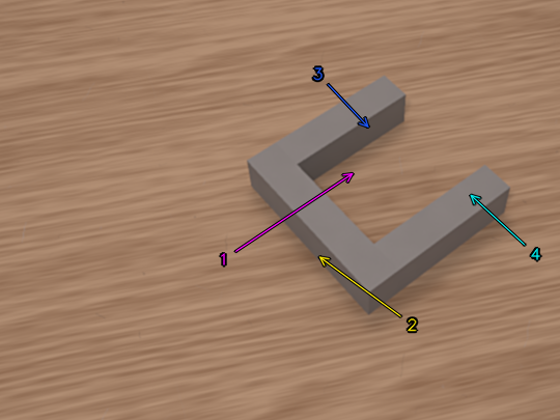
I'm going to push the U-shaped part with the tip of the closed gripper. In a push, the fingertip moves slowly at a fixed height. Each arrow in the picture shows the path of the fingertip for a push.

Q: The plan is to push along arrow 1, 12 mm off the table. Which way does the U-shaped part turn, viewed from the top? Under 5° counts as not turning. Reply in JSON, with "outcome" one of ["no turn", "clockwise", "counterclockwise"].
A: {"outcome": "clockwise"}
